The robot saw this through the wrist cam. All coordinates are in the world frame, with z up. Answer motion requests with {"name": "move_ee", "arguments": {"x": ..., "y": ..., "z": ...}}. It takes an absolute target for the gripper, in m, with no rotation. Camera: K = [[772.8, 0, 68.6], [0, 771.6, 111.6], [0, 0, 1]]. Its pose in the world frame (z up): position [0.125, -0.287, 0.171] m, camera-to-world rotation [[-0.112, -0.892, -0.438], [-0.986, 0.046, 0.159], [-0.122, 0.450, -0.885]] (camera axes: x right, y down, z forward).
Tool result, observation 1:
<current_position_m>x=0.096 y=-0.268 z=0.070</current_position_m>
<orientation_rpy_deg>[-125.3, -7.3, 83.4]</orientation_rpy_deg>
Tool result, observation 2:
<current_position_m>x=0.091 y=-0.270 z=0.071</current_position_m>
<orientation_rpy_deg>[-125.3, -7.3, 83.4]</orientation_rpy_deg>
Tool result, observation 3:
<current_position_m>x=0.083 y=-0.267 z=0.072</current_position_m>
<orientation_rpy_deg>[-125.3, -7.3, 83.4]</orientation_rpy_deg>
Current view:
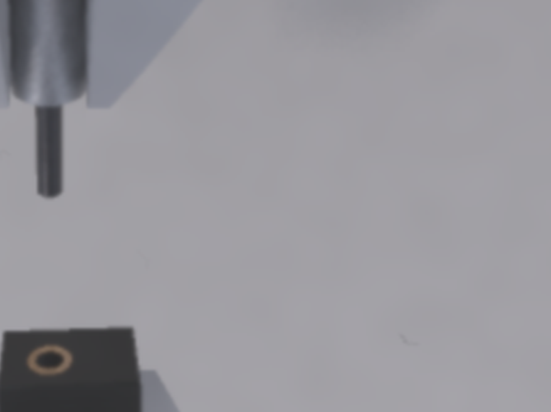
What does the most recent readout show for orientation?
[-125.3, -7.3, 83.4]

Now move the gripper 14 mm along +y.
{"name": "move_ee", "arguments": {"x": 0.083, "y": -0.253, "z": 0.072}}
